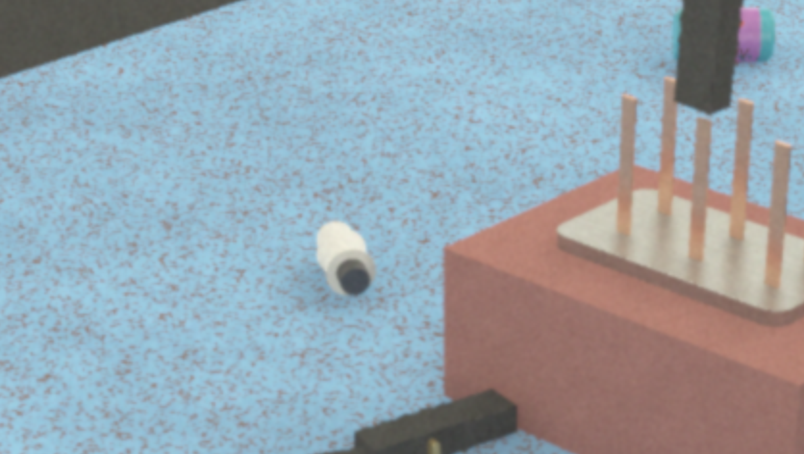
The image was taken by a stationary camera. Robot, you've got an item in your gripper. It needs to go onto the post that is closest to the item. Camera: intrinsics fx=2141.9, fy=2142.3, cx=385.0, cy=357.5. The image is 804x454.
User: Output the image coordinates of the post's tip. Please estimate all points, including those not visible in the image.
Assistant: (704, 118)

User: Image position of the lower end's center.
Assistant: (701, 104)

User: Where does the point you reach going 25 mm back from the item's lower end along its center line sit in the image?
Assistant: (710, 23)

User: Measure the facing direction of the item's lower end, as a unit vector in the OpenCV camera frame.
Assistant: [-0.02, 0.87, 0.49]

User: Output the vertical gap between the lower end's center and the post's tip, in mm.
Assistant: 3.3 mm

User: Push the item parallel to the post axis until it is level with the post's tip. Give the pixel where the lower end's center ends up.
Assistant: (701, 115)

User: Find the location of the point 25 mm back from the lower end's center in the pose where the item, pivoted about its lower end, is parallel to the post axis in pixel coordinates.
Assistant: (706, 22)
